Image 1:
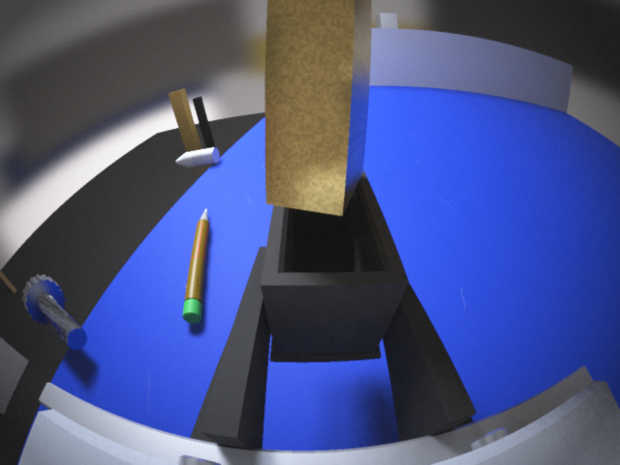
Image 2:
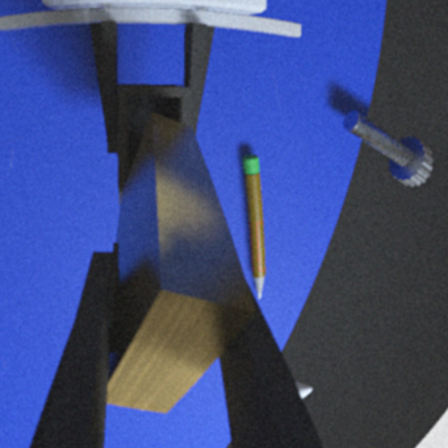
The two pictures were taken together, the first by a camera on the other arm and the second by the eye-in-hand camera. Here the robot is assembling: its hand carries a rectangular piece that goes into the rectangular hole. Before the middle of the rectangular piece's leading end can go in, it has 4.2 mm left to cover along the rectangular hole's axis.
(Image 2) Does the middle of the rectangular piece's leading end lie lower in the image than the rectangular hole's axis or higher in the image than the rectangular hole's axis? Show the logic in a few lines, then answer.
Tip at (155, 161), rectangular hole at (153, 147)
Gap along the axis ≈ 4.2 mm
Pushed straight in, it lands at (154, 159)
Its miss has a component of 11.9 px toward the bottom of the picture
Scale that way ≈ 2.59 px/mm
Offset = 11.9 / 2.59 = 4.6 mm
Answer: Lower
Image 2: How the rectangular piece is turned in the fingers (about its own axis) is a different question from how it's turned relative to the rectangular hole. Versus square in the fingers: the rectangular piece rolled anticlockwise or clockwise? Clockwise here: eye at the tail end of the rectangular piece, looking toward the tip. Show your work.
Across its tip, its midline runs from (135, 155) to (174, 168)
Square in the fingers, that would run from (134, 161) to (175, 162)
So it's rolled about 19° clockwise
Answer: Clockwise
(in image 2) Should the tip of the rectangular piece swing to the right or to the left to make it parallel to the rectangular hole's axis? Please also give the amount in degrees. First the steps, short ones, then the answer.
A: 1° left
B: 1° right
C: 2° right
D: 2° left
Tip at (155, 161)
50 mm back along its center line: (159, 242)
If it were straight, that would be at (168, 205)
The difference has a component of 7.6 px to the left
At about 4.16 px/mm, that's 7.6 / 4.16 = 1.8 mm
Its tail end leans asin(1.8 / 50) = 2° that way, so its tip points to the right
Answer: D
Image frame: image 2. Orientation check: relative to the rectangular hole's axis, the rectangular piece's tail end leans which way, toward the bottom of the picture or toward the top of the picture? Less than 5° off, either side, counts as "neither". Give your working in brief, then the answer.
Tip at (155, 161)
50 mm back along its center line: (159, 242)
If it were straight, that would be at (168, 205)
The difference has a component of 39.2 px toward the bottom of the picture
At about 3.89 px/mm, that's 39.2 / 3.89 = 10.1 mm
Its tail end leans asin(10.1 / 50) = 12° that way, so its tip points toward the top of the picture
Answer: Down
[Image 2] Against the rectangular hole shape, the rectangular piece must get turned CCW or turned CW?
CCW
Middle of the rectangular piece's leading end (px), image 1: (325, 184)
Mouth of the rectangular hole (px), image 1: (327, 209)
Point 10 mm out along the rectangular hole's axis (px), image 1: (329, 171)
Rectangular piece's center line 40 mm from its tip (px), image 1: (331, 20)
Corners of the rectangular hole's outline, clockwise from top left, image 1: (291, 173), (353, 173), (385, 267), (283, 269)
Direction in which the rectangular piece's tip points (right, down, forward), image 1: [-0.03, 0.89, 0.45]
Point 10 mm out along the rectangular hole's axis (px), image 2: (155, 152)
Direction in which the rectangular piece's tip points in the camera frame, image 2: [0.03, -0.55, 0.83]
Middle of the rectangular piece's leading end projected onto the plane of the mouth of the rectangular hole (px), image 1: (324, 198)
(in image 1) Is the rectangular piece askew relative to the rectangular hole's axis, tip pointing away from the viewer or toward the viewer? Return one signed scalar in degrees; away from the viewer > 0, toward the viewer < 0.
-12
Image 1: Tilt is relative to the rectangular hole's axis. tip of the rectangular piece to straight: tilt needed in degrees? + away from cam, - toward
+12°
